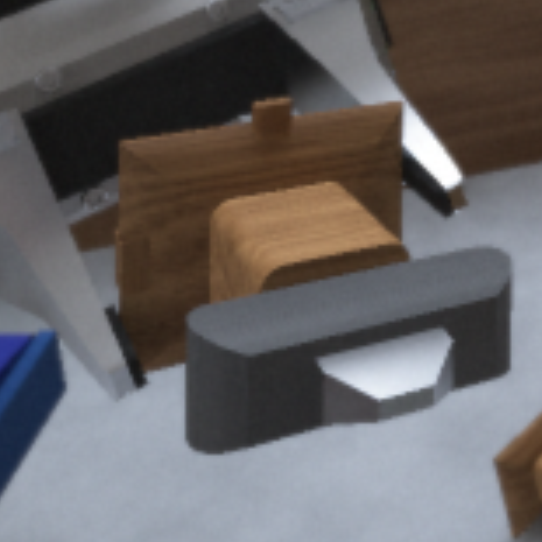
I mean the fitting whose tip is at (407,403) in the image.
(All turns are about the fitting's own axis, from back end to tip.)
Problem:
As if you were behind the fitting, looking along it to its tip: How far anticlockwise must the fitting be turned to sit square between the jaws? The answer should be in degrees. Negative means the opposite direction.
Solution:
-18.8
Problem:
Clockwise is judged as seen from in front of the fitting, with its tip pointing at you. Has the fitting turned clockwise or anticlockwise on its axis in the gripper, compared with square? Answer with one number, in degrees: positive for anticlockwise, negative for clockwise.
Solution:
-18.8
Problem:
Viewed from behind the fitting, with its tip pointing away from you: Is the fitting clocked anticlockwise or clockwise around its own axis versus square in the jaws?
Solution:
Anticlockwise
